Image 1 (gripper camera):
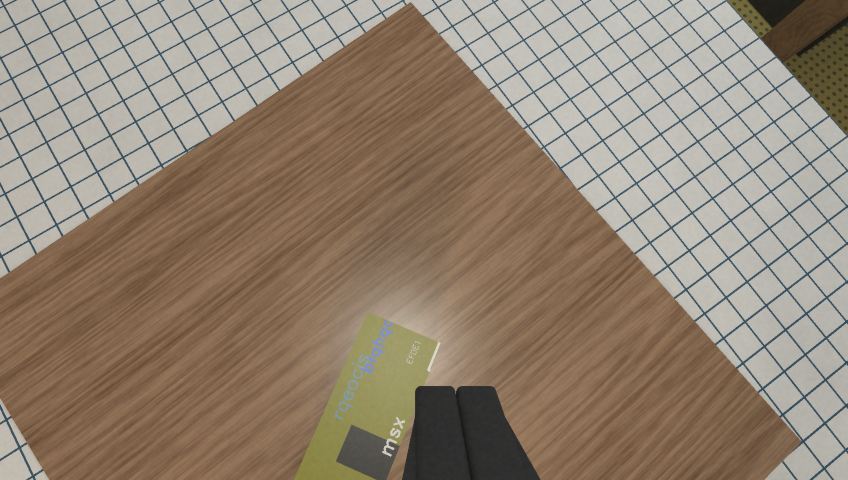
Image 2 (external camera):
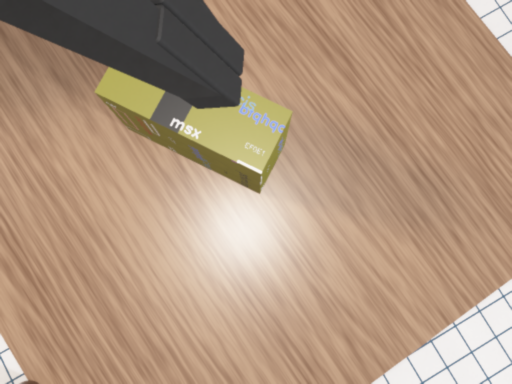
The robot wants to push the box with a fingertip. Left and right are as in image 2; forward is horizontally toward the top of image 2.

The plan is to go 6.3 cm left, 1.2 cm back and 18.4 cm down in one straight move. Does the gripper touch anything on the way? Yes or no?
No
